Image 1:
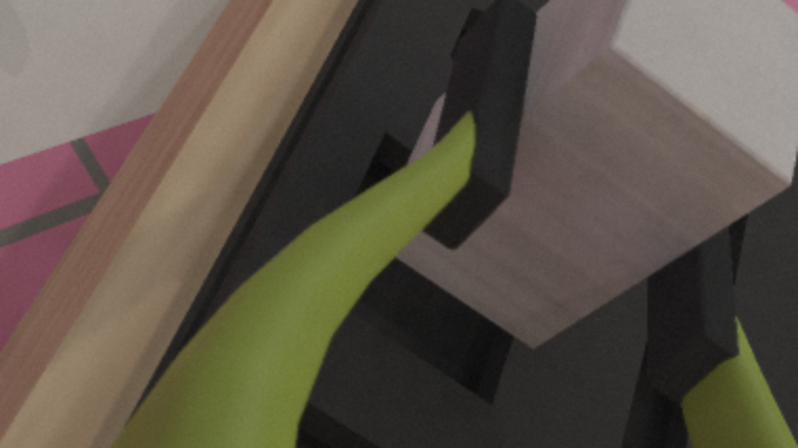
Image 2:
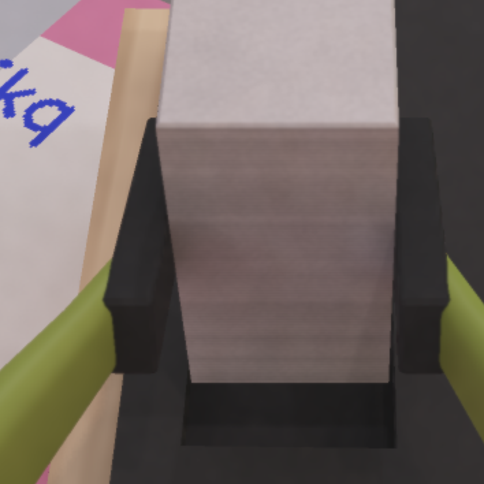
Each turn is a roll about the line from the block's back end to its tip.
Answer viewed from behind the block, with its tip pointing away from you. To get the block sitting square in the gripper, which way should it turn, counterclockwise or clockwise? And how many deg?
0 deg
